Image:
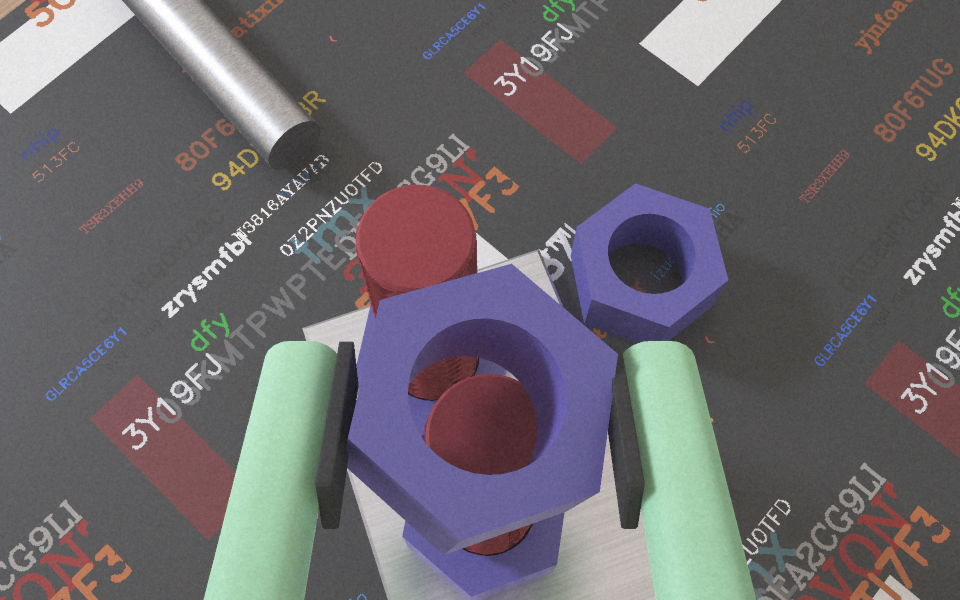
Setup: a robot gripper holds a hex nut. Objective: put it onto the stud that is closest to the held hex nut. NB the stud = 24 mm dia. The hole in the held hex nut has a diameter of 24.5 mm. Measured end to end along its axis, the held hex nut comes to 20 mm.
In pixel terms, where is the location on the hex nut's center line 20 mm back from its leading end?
(487, 395)
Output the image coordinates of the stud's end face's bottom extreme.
(490, 495)
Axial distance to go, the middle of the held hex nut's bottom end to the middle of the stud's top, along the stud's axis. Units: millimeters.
Unclear when looking along the axis: probably 4 to 23 mm. A side view would help.
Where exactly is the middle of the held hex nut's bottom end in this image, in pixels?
(467, 424)
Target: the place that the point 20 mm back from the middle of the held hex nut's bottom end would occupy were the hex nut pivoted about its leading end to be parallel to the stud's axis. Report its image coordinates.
(466, 392)
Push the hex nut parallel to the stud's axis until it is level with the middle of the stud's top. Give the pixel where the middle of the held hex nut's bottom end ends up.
(468, 434)
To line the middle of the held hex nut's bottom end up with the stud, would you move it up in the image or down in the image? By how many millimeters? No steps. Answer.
0 mm
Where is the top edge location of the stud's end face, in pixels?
(489, 376)
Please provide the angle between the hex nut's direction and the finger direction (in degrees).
60 degrees
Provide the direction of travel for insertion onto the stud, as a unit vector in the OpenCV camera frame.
[0.00, 0.36, 0.93]
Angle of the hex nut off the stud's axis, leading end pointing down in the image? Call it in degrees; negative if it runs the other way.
-1
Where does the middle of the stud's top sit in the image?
(489, 434)
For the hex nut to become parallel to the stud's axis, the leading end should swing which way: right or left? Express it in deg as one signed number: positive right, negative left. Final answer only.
9
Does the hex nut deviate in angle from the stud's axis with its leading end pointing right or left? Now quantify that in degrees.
Left, 9 degrees
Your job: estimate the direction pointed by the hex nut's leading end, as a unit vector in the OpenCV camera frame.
[-0.16, 0.34, 0.92]
